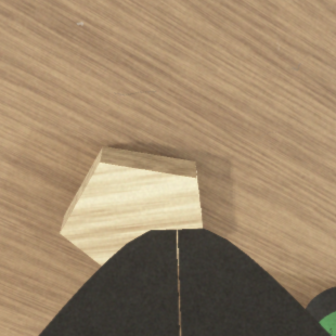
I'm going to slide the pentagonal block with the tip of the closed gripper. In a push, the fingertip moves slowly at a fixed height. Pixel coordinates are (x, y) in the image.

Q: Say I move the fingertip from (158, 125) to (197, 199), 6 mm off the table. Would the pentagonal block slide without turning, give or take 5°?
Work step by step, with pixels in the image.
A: In the image, it goes mostly down.
The center of mass is at (138, 215).
The push's line passes right of the center of mass.
Pushing down, right of the center of mass, turns it clockwise.
Answer: No
